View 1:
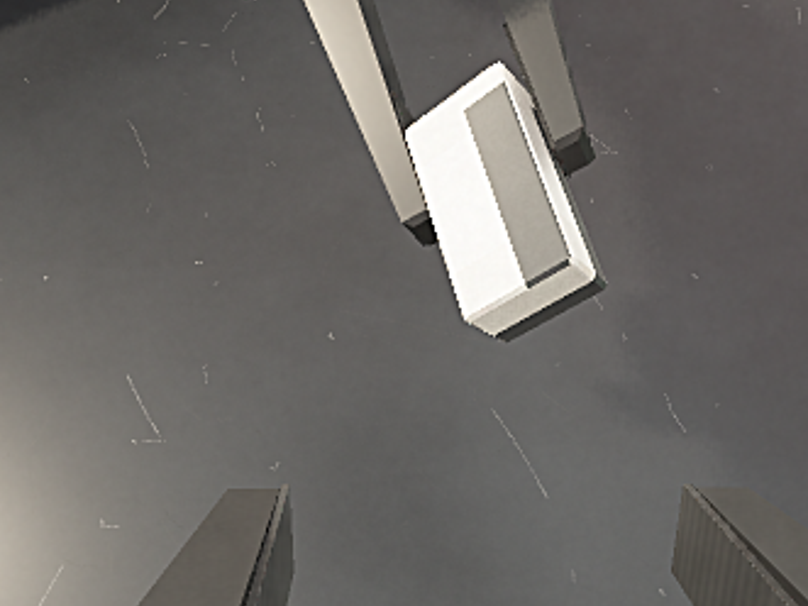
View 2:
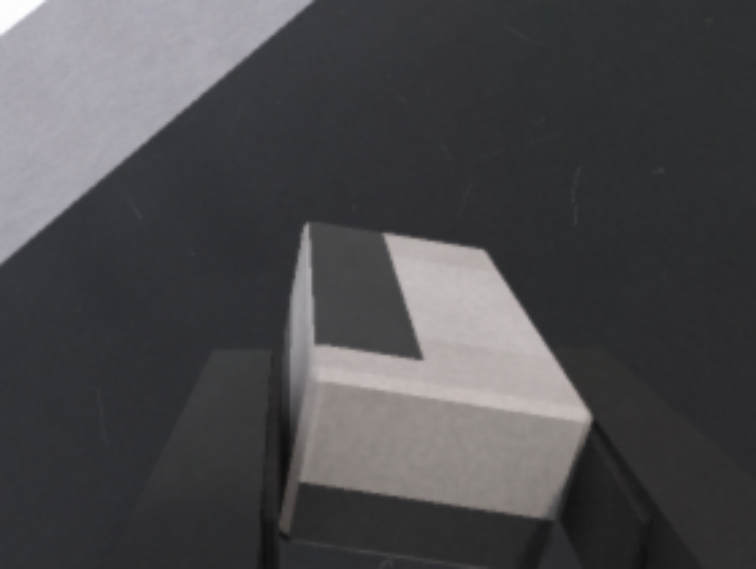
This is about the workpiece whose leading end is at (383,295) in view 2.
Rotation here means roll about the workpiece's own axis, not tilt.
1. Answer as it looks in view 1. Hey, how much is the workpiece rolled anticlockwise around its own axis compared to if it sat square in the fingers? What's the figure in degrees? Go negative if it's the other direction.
10
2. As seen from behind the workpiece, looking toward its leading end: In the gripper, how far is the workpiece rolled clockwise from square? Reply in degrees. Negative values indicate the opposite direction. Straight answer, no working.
10
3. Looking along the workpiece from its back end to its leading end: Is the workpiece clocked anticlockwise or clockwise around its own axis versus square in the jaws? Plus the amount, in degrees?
Clockwise, 10°
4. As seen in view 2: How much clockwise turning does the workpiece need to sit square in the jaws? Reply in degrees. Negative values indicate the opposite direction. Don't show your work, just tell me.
-10
